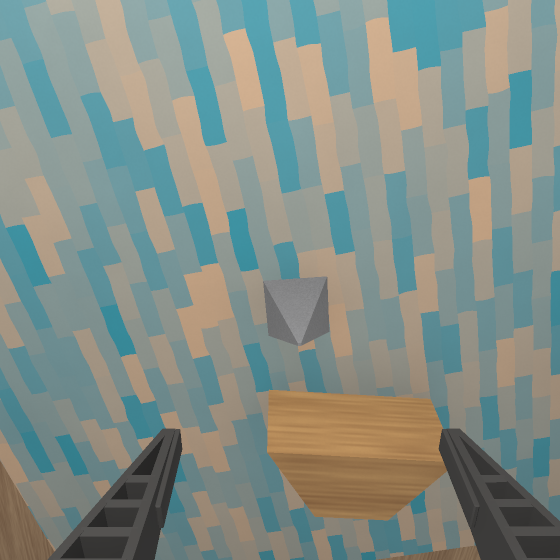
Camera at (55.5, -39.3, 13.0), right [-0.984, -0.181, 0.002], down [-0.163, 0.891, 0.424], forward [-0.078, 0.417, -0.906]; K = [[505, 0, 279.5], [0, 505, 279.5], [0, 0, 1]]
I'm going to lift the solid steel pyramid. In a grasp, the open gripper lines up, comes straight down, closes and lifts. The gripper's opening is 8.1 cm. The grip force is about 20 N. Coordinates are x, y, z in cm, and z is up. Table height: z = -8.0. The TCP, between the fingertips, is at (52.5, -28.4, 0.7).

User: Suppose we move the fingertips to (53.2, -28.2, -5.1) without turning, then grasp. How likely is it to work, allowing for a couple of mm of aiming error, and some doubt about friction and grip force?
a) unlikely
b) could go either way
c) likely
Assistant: b

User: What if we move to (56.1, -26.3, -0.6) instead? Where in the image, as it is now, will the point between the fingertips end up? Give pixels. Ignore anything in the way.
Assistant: (195, 441)

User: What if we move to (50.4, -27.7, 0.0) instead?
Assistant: (366, 447)

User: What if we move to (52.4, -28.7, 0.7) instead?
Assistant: (317, 432)

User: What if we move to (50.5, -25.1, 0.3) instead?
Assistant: (346, 507)
